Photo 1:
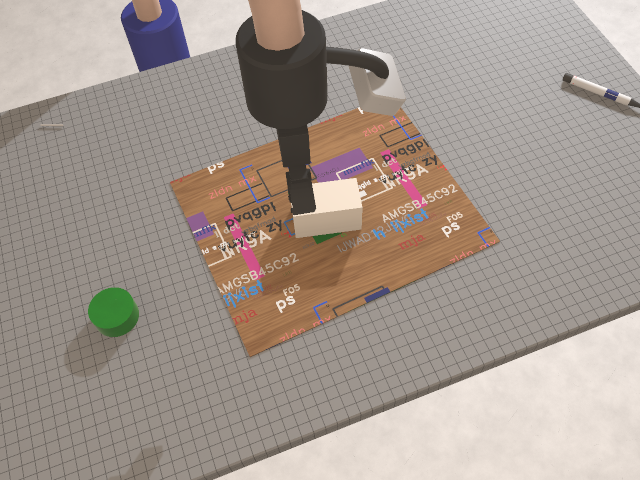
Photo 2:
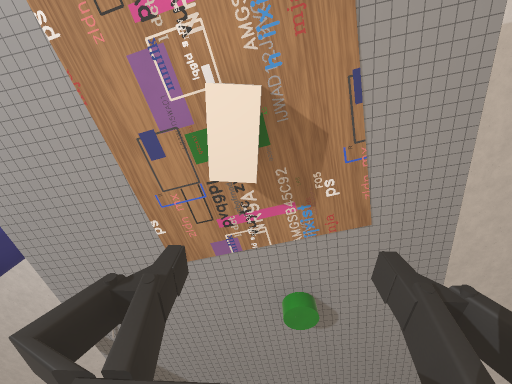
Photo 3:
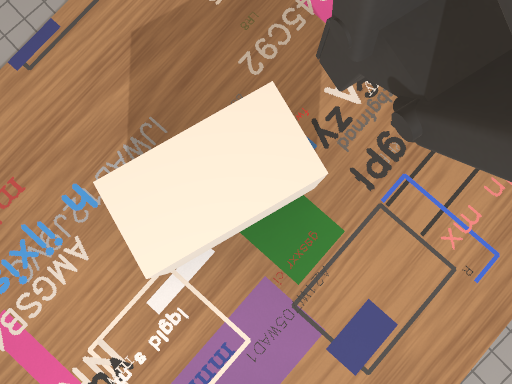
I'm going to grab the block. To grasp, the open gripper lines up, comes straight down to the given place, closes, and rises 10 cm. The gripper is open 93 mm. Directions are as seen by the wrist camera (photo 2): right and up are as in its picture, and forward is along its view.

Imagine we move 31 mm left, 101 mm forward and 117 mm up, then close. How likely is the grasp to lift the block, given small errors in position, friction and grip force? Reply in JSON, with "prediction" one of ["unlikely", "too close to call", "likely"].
{"prediction": "likely"}
